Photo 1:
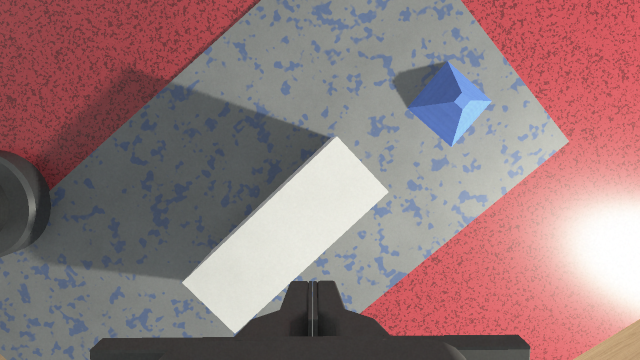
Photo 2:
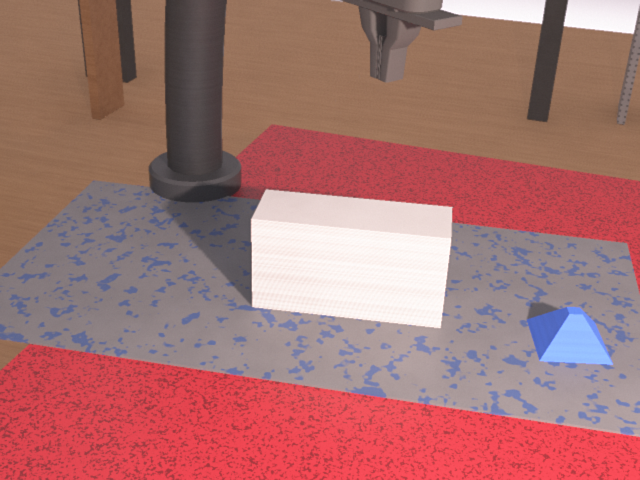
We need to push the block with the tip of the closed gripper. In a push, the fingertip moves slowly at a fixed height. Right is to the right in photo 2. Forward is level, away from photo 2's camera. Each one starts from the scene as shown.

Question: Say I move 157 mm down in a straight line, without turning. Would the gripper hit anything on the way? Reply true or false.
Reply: true

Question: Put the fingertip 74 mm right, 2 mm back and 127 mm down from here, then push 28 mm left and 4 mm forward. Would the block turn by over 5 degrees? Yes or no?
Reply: No

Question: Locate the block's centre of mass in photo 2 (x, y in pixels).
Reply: (351, 257)
